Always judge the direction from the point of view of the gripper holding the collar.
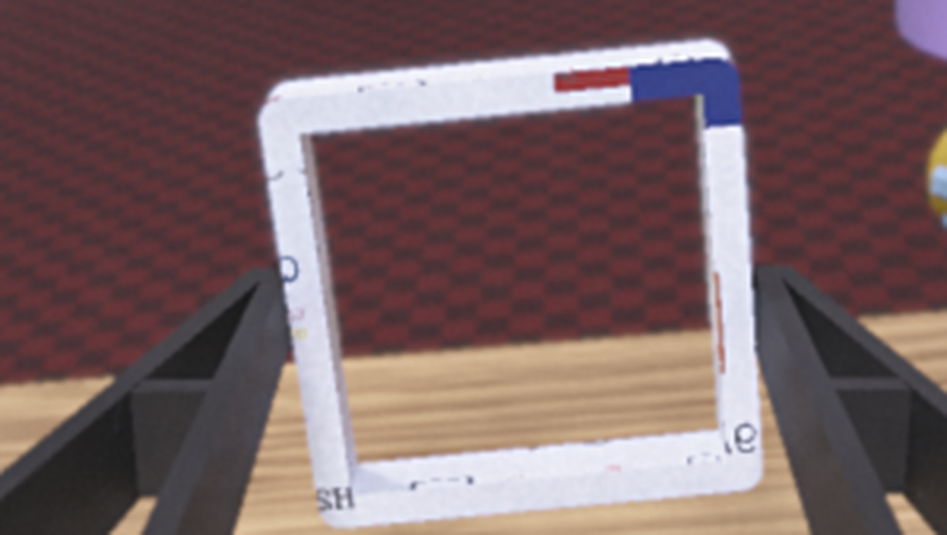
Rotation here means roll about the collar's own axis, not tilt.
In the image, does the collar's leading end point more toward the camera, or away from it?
away
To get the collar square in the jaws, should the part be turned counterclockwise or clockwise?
clockwise
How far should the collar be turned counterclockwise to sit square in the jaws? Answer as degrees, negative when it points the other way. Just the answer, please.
-5
